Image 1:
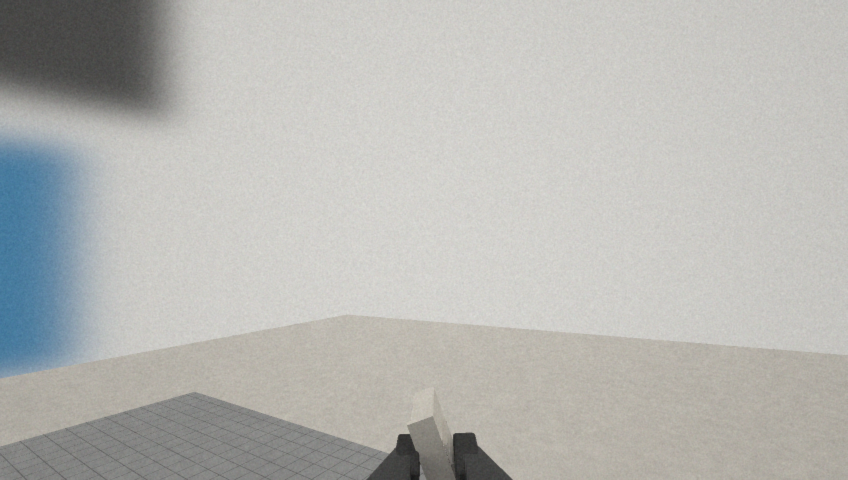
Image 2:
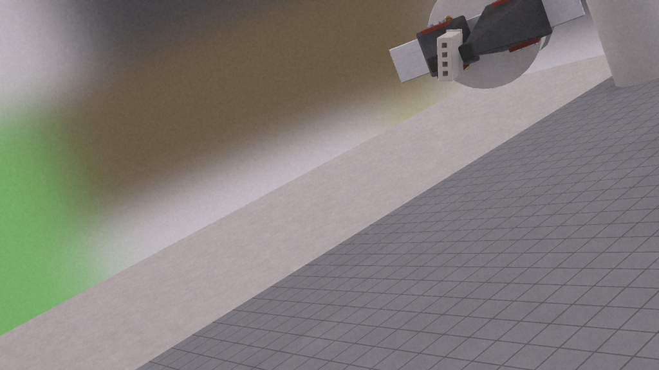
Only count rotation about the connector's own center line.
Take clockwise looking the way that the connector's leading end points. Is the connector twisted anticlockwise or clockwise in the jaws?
Anticlockwise
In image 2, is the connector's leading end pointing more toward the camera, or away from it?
Toward
